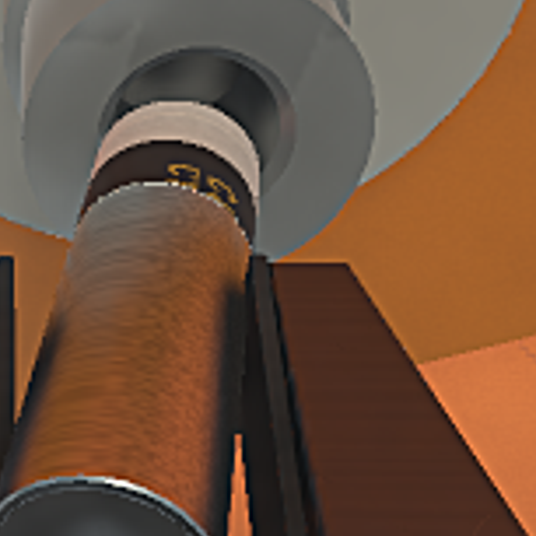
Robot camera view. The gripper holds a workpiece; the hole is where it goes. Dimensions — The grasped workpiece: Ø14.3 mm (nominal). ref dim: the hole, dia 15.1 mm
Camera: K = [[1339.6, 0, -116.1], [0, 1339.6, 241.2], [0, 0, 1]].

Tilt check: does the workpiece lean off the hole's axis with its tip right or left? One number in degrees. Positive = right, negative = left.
10

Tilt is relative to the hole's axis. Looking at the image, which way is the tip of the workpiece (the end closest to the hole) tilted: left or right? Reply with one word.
right

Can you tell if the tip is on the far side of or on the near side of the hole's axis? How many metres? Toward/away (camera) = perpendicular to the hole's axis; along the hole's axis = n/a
0.002 m to the far side

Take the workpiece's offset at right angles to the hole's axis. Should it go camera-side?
Yes.

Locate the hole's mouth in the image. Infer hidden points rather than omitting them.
[195, 137]

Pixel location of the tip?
[177, 171]

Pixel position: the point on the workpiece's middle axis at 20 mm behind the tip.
[153, 294]

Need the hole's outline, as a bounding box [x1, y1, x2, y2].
[110, 60, 282, 210]

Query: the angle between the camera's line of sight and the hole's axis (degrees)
28

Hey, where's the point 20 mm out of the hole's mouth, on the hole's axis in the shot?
[224, 256]

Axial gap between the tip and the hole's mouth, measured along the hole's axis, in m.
0.002 m

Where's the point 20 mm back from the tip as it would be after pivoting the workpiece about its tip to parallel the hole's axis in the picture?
[203, 296]
